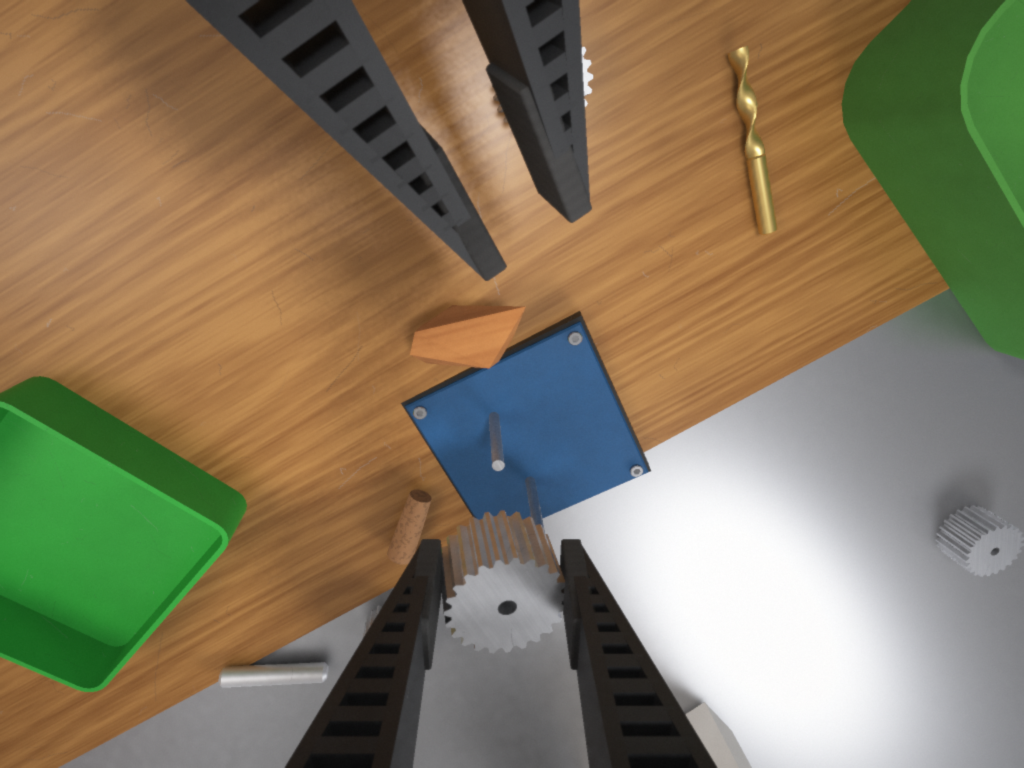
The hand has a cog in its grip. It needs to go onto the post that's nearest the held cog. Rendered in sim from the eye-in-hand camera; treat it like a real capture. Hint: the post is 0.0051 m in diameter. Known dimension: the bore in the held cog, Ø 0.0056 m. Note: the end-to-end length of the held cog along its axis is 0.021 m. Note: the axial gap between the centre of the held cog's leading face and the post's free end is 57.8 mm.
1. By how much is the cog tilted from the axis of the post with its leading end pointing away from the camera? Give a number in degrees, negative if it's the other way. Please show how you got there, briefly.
Leading end at (495, 556)
20 mm back along its center line: (506, 604)
If it were straight, that would be at (498, 603)
The difference has a component of 2.2 px away from the camera
At about 2.67 px/mm, that's 2.2 / 2.67 = 0.8 mm
Its tail end leans asin(0.8 / 20) = 2° that way, so its leading end points towards the camera
So: -2

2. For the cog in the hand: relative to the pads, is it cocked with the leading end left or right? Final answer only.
left

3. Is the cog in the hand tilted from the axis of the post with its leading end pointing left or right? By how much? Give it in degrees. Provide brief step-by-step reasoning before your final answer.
Leading end at (495, 556)
20 mm back along its center line: (506, 604)
If it were straight, that would be at (498, 603)
The difference has a component of 8.1 px right
At about 3.49 px/mm, that's 8.1 / 3.49 = 2.3 mm
Its tail end leans asin(2.3 / 20) = 7° that way, so its leading end points left
So: left, 7 deg

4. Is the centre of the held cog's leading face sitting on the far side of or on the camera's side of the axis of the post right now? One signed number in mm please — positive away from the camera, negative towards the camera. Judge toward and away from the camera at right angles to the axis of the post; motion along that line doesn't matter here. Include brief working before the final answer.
Leading end at (495, 556), post at (498, 465)
Gap along the axis ≈ 57.8 mm
Pushed straight on, it lands at (489, 463)
Its miss has a component of 3.0 px towards the camera
Scale that way ≈ 2.09 px/mm
Offset = 3.0 / 2.09 = 1.4 mm
So: -1.4

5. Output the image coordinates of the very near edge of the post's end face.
(497, 460)

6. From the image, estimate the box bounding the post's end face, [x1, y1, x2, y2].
[492, 460, 504, 470]

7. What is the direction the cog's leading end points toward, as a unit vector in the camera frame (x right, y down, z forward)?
[-0.17, -0.42, 0.89]

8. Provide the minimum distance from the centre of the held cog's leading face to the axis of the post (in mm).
3.7 mm
